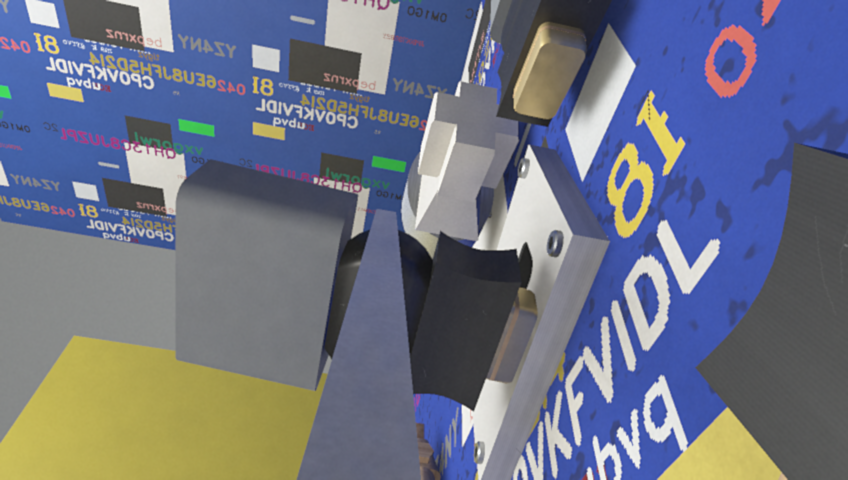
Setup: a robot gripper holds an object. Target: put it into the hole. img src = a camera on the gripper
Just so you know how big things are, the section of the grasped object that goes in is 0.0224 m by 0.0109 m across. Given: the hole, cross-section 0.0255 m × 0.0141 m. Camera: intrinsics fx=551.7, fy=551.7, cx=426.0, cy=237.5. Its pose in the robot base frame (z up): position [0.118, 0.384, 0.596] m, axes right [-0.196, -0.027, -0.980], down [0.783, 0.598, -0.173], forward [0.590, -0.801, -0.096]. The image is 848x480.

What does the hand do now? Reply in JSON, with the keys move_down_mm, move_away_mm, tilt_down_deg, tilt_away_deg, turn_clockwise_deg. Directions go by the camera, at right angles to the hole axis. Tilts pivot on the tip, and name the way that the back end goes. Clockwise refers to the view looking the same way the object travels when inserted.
{"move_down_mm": -11.0, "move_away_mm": 14.3, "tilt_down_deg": 4, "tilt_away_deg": -3, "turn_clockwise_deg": 0}
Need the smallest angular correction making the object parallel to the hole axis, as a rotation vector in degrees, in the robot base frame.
[-5, 0, 0]
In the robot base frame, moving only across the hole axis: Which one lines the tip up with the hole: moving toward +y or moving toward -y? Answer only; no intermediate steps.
-y
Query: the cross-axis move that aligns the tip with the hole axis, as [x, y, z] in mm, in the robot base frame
[1.6, -18.0, 0.0]
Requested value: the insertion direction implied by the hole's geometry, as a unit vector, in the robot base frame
[0.00, 0.00, -1.00]
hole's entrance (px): (515, 292)
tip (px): (522, 338)
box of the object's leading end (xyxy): [508, 290, 538, 386]
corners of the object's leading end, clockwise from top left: (534, 290), (538, 316), (510, 386), (508, 357)
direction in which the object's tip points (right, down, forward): [0.97, 0.23, 0.03]
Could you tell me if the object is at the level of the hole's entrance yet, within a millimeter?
yes
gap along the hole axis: 0.7 mm
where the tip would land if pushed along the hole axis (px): (525, 338)
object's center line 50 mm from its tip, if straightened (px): (312, 304)
